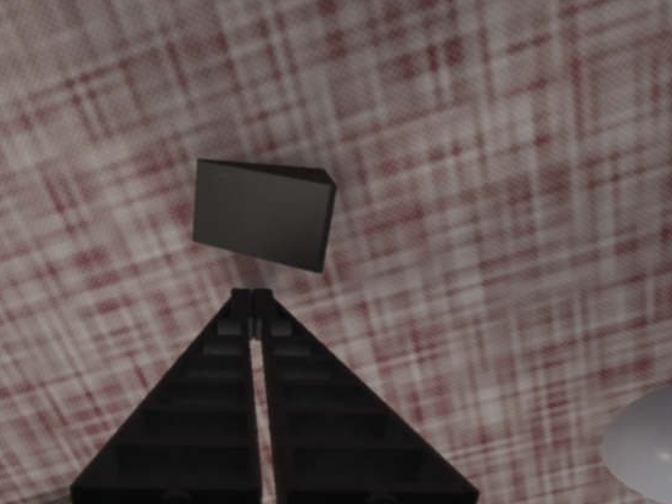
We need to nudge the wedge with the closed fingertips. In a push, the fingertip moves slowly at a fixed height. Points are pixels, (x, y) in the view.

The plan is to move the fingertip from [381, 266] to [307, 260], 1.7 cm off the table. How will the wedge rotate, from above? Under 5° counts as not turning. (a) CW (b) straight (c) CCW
a
